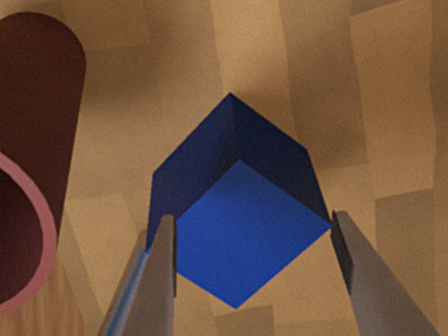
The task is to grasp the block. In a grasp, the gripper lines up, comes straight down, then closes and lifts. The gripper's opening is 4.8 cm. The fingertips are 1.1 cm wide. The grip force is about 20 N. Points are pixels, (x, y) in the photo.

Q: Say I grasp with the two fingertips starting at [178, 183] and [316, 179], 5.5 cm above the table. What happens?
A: The fingers miss it, and close on air.
